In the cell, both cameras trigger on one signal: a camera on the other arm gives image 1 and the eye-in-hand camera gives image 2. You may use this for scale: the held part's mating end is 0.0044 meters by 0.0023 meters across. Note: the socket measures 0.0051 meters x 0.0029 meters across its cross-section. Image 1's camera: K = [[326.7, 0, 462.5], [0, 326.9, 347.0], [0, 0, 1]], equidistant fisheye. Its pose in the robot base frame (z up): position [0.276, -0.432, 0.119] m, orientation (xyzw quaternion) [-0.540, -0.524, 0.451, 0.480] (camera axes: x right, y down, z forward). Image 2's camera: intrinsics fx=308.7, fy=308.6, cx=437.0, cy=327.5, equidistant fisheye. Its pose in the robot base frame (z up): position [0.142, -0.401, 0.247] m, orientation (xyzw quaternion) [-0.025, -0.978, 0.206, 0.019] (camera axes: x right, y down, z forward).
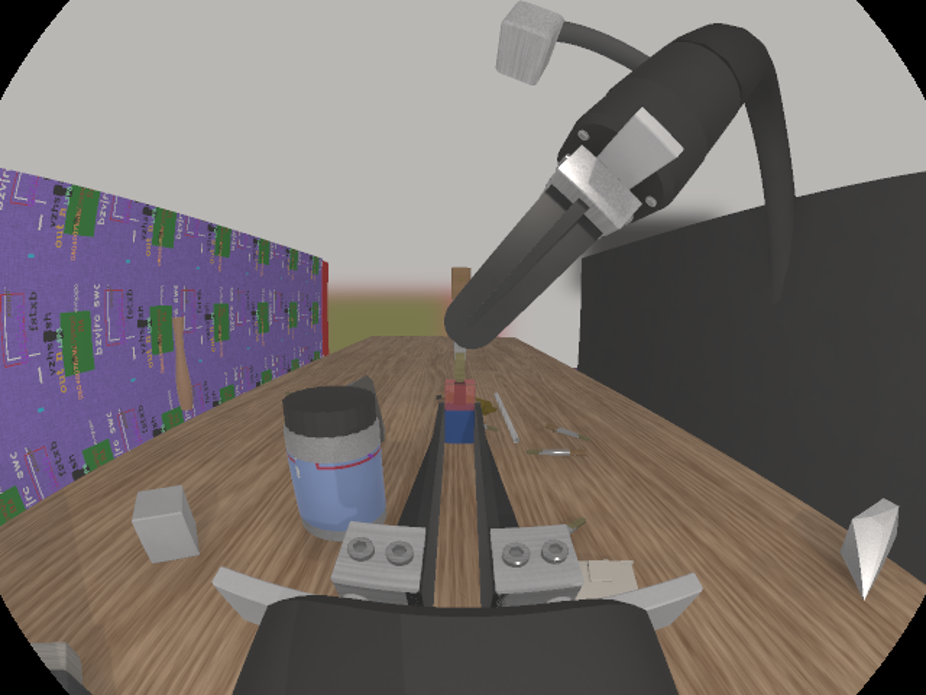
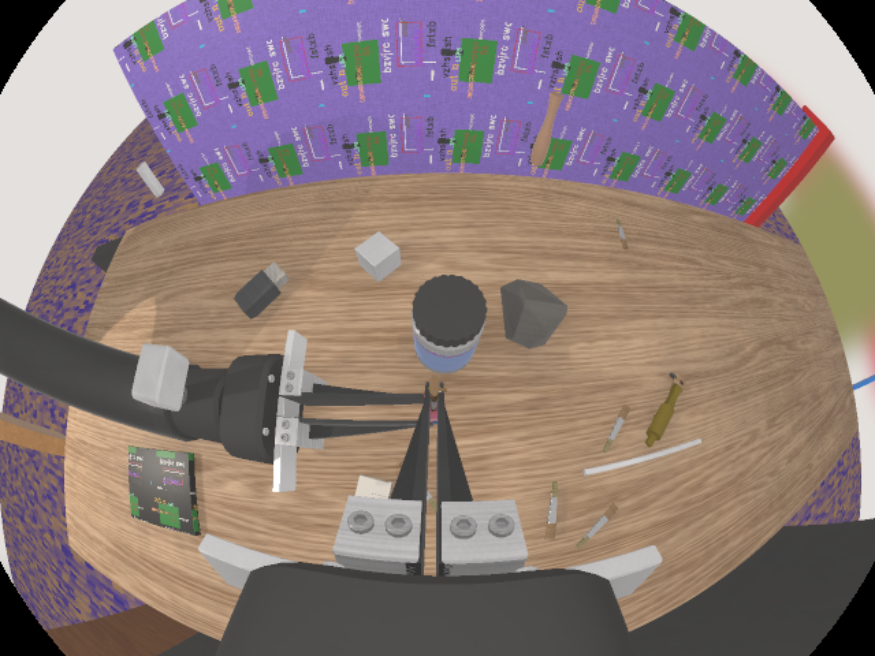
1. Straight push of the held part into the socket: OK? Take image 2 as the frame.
Yes. It's lined up and straight, so slide it straight in.
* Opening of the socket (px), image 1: (460, 382)
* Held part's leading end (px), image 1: (459, 382)
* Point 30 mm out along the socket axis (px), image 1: (461, 312)
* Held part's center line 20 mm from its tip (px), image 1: (460, 336)
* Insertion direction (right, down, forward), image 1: [-0.02, 0.99, 0.14]
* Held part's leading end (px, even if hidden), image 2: (433, 406)
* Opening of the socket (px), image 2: (433, 406)
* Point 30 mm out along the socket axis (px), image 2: (434, 395)
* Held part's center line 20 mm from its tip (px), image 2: (434, 399)
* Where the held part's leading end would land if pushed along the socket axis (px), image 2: (433, 406)
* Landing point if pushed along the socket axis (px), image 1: (459, 382)

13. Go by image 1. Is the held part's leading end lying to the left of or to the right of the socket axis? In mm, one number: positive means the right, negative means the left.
0
